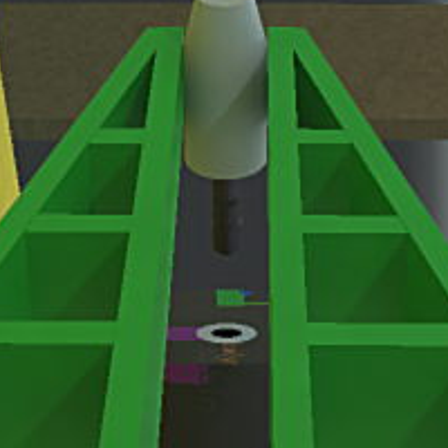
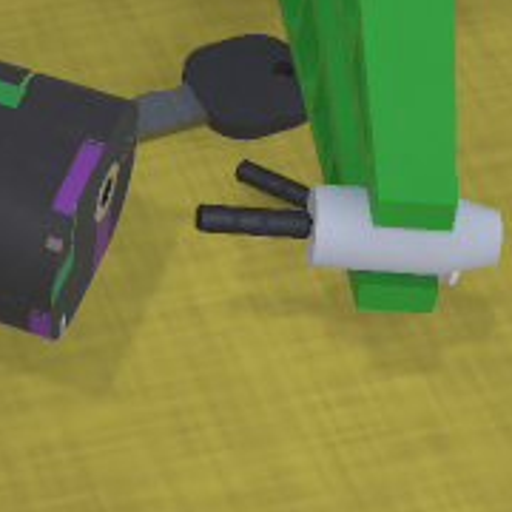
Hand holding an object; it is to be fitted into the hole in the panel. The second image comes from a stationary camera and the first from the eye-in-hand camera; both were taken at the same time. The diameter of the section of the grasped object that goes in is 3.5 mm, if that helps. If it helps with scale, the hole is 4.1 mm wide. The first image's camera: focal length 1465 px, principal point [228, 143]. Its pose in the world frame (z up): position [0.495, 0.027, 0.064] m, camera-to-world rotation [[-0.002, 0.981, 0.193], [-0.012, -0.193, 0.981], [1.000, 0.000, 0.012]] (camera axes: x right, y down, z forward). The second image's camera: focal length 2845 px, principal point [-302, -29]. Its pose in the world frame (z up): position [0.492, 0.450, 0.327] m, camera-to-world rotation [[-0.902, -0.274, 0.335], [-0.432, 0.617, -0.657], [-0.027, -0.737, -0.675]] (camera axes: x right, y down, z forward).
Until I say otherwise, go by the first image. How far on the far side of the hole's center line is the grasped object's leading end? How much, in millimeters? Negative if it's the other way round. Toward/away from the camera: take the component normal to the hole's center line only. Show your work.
The first image: tip at [226, 249], hole at [226, 333]
The second image: tip at [196, 217], hole at [106, 192]
Let g be the gap along the axis, d the offset away from the first image's camera, and s the offset to the right in the first image
s ≈ 0.0 mm
In the first image it looks 10.7 mm out along the axis: 0.95 g + 0.32 d = 10.7
In the second image it looks -0.4 mm across the axis (down is positive): 0.73 d - 0.68 s = -0.4
Solving: g = 11.4 mm, d = -0.5 mm
Answer: -0.5
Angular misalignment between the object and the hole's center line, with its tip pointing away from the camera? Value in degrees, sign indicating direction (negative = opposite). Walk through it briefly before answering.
If it were straight, the object would be seen about 75° from end-on
It's seen about 55° from end-on
Its rear end leans 75 - 55 = 20° nearer to the camera, so its tip points further from the camera
Answer: 20
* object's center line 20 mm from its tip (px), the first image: [225, 115]
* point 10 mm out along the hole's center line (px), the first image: [226, 259]
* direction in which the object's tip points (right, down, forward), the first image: [0.01, 0.86, 0.51]
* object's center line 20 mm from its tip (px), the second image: [360, 228]
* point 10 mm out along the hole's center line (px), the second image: [183, 216]
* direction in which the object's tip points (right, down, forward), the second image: [-0.99, -0.06, 0.09]
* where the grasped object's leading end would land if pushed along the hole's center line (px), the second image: [107, 189]
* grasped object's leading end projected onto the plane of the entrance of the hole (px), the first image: [226, 334]
